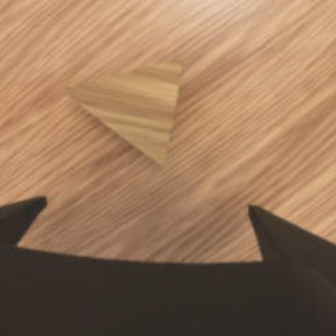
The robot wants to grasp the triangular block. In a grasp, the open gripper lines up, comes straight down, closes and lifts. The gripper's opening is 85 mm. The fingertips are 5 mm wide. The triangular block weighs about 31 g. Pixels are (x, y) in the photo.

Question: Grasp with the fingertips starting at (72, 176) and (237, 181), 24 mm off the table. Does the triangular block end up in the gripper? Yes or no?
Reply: No
